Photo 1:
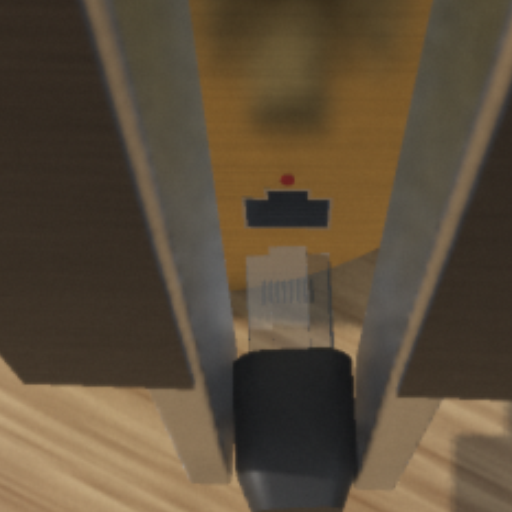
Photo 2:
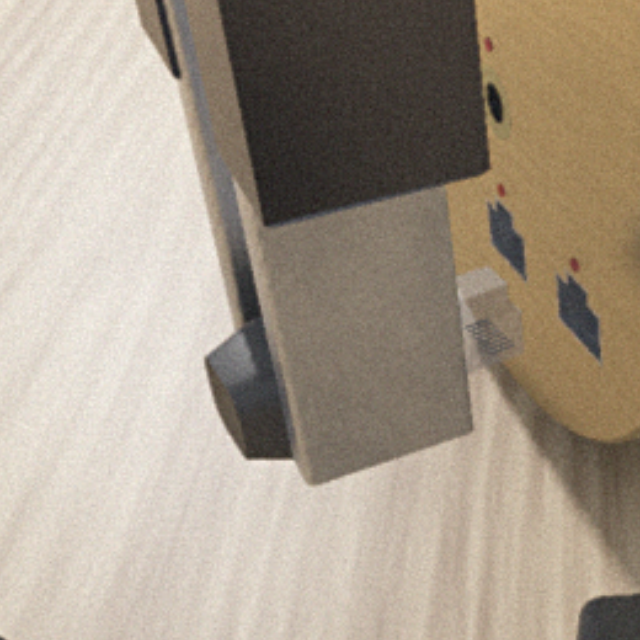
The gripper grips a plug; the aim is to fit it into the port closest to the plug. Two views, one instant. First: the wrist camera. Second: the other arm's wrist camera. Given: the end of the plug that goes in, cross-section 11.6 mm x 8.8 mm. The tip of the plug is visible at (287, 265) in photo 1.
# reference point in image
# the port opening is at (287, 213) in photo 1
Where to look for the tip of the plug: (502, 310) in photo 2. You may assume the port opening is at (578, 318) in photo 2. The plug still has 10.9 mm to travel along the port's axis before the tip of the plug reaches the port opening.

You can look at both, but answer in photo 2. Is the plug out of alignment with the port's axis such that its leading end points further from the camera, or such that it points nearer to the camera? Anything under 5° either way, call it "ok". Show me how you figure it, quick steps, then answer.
If it were straight, the plug would be seen about 72° from end-on
It's seen about 70° from end-on
Its rear end leans 72 - 70 = 2° nearer to the camera, so its leading end points further from the camera
Final answer: ok

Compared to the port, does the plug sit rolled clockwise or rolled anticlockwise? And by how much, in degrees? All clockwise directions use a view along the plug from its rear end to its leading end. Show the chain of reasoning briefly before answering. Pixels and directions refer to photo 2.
Across its leading end, its midline runs from (499, 282) to (505, 337)
Matched to the port, that would run from (499, 282) to (505, 337)
So it's rolled about 0°
Final answer: 0°

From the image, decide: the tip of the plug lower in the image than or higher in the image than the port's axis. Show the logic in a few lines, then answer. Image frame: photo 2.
Leading end at (502, 310), port at (578, 318)
Gap along the axis ≈ 10.9 mm
Pushed straight in, it lands at (577, 286)
Its miss has a component of 30.3 px toward the top of the picture
Scale that way ≈ 7.42 px/mm
Offset = 30.3 / 7.42 = 4.1 mm
Final answer: higher

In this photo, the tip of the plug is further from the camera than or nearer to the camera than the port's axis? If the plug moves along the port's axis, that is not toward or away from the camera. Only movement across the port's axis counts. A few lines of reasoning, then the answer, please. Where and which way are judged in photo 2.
Photo 2: leading end at (502, 310), port at (578, 318)
Photo 1: leading end at (287, 265), port at (287, 213)
Let g be the gap along the axis, d the offset away from photo 2's camera, and s the offset downward in photo 2
s ≈ -4.1 mm
In photo 2 it looks 9.0 mm out along the axis: 0.94 g + 0.35 d = 9.0
In photo 1 it looks 0.1 mm across the axis (right is positive): -0.8 d + 0.6 s = 0.1
Solving: g = 10.8 mm, d = -3.2 mm
Final answer: nearer
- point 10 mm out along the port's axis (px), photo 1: (286, 277)
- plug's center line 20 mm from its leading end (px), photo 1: (293, 401)
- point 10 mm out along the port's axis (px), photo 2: (511, 340)
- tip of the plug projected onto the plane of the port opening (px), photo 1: (288, 193)
